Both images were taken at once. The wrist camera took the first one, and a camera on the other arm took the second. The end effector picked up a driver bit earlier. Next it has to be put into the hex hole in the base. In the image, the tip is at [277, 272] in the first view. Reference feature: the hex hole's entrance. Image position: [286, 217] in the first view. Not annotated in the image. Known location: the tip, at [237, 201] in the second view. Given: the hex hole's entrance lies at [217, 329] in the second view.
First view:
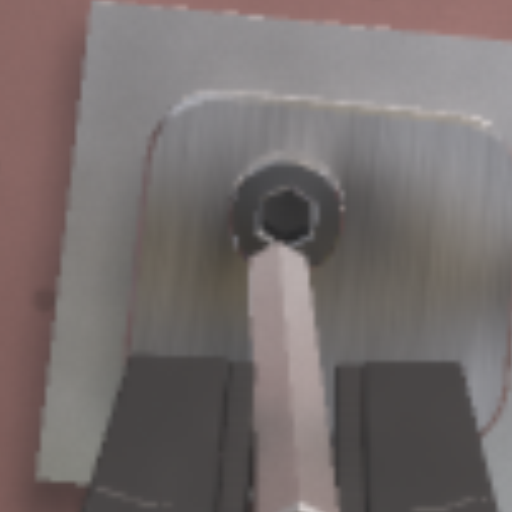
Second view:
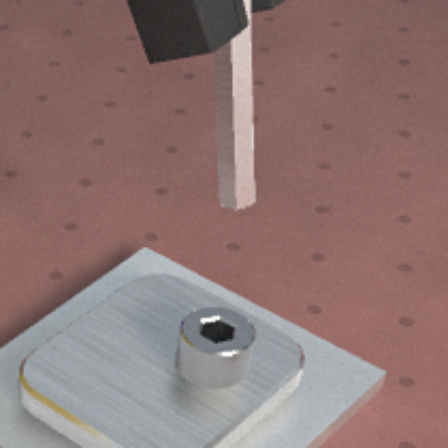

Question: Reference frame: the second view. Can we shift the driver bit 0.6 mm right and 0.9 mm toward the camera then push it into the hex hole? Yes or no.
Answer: No. Swing the driver bit's tail end 10° right, pivoting on its tip. Twist it 4° clockwise, as seen from its tail end. Then make that move, and push it straight in.
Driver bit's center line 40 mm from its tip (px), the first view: [291, 452]
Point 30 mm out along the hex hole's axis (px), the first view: [282, 264]
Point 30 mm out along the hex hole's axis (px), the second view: [240, 201]
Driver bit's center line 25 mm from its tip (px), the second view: [233, 70]
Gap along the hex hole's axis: 29.4 mm
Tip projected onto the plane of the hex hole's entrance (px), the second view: [215, 326]
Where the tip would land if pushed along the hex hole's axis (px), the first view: [282, 225]
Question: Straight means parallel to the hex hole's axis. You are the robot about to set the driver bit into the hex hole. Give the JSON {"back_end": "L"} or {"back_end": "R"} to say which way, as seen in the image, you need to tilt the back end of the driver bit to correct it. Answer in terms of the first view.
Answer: {"back_end": "L"}
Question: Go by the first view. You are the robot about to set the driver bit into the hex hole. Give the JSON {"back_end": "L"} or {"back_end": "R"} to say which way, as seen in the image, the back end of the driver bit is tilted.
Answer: {"back_end": "R"}
